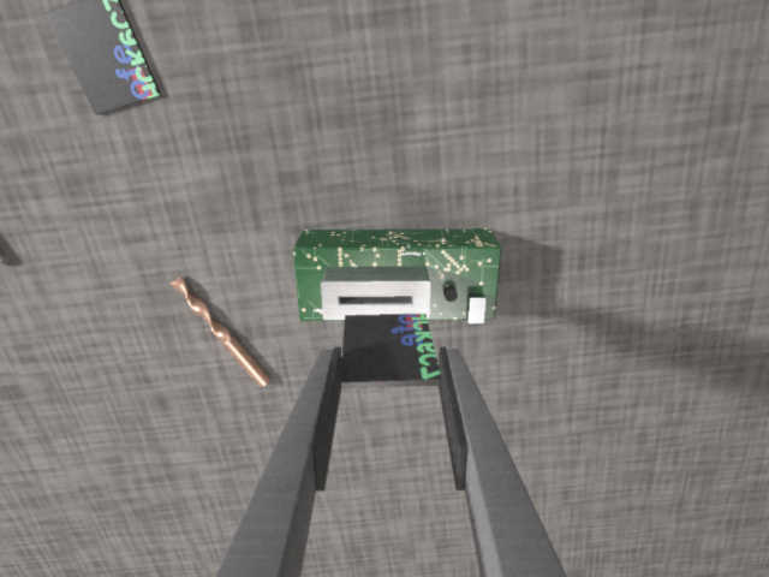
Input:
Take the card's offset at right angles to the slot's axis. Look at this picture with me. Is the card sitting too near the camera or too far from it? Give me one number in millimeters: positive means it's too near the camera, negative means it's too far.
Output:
+2.9 mm
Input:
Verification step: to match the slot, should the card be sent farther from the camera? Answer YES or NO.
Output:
YES
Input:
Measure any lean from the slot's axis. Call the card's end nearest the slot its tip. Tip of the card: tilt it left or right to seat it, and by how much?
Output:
Right by 2°
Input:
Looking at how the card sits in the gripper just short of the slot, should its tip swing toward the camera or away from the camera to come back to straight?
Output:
Its tip should swing 3° away from the camera.
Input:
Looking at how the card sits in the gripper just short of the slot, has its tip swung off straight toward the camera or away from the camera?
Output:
Its tip has swung 3° toward the camera.
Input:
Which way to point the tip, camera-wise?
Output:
Away from the camera.
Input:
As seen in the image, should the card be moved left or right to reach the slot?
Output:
Left
